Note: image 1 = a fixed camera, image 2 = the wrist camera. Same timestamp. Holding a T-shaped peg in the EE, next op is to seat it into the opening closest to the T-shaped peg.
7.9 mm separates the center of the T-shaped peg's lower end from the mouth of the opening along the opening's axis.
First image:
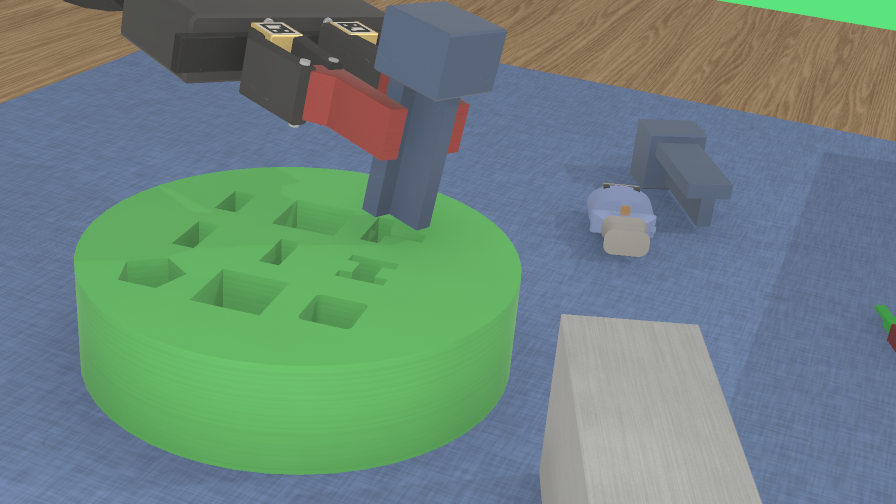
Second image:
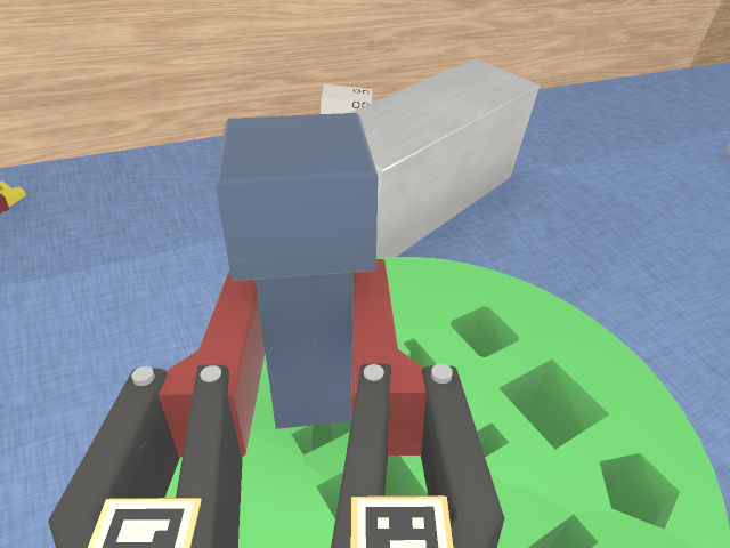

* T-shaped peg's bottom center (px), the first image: [402, 216]
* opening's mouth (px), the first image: [397, 233]
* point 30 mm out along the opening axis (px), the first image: [401, 170]
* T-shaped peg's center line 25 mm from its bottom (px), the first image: [414, 164]
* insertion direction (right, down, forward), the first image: [-0.08, 0.90, 0.44]
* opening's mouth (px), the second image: [318, 409]
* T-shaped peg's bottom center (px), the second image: [313, 394]
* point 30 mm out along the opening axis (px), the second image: [323, 354]
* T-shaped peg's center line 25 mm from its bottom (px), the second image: [309, 340]
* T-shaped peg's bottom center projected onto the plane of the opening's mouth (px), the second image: [312, 408]
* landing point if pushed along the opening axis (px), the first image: [401, 232]
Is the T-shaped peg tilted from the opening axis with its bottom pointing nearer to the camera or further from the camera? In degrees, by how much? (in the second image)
6° nearer
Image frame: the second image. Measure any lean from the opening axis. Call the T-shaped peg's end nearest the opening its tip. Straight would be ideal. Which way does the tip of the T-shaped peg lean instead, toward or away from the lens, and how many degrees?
Toward the lens, 6°
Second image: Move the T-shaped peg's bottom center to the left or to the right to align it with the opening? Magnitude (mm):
2.2 mm right
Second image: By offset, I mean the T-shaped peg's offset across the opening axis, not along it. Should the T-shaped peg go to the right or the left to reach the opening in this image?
The right
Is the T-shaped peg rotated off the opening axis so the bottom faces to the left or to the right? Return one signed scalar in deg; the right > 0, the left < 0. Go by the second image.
6
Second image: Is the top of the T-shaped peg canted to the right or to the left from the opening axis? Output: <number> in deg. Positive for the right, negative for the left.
-6
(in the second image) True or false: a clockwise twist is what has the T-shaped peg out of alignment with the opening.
True
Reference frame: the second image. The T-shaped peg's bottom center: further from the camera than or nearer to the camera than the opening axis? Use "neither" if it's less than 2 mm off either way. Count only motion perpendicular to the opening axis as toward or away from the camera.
neither
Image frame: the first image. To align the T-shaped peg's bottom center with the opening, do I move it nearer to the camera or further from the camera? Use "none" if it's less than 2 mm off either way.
none
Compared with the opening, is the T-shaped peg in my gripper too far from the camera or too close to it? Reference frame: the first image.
It's too far from the camera.
